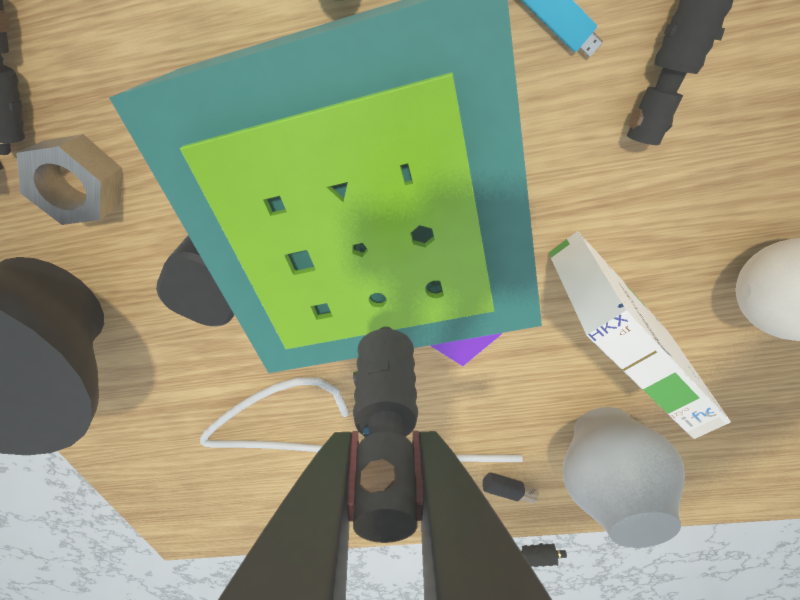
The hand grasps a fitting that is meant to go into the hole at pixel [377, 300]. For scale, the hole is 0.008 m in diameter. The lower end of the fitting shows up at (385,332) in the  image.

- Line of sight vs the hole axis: 36°
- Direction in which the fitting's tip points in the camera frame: [-0.02, -0.59, 0.81]
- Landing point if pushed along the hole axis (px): (390,280)
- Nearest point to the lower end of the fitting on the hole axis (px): (371,354)
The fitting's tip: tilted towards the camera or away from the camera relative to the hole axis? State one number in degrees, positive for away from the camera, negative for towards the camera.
0
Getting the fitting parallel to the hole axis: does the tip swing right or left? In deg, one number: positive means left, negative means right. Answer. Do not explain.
-3
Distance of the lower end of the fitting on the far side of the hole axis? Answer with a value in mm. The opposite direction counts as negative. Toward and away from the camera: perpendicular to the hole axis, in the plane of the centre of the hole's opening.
-11
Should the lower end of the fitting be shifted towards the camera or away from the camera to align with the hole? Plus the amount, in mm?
11 mm away
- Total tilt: 3°
